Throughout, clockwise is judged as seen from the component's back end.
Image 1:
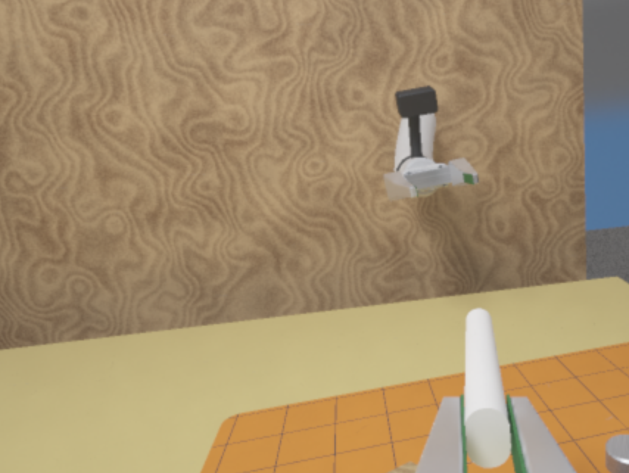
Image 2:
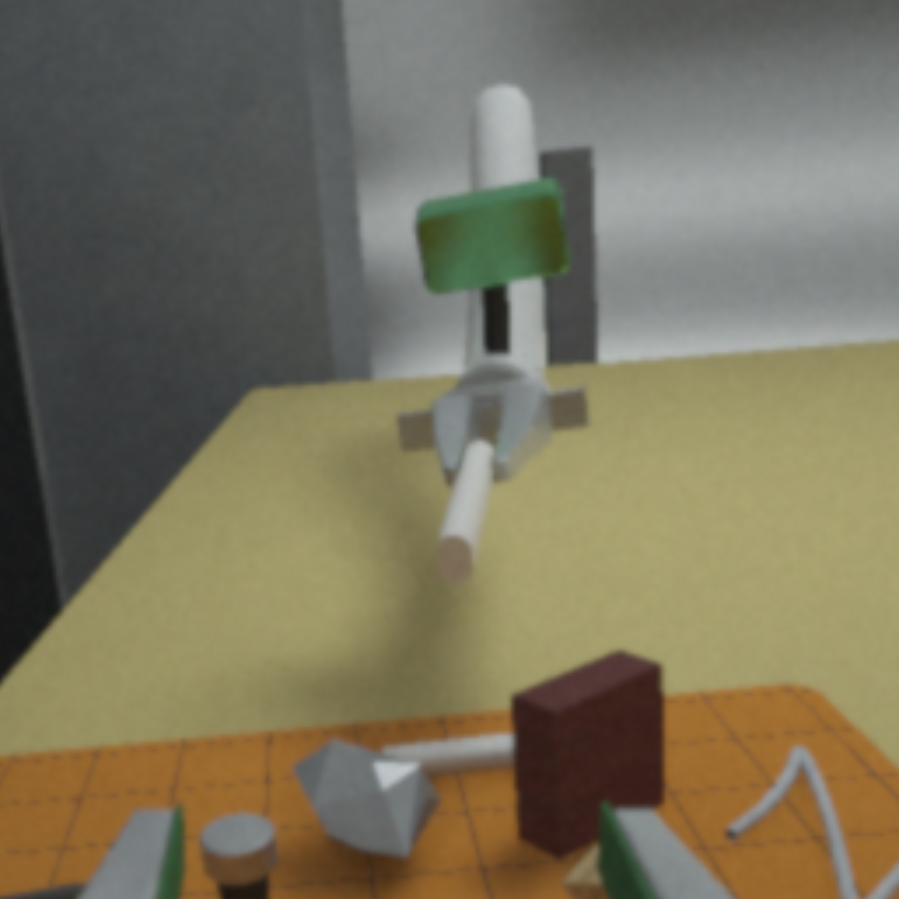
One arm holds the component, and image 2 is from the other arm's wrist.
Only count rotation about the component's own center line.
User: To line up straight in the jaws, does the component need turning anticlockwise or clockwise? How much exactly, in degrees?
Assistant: 5.1° clockwise

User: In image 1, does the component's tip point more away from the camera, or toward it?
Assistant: Away

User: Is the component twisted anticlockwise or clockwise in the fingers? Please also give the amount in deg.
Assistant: 5.1° anticlockwise
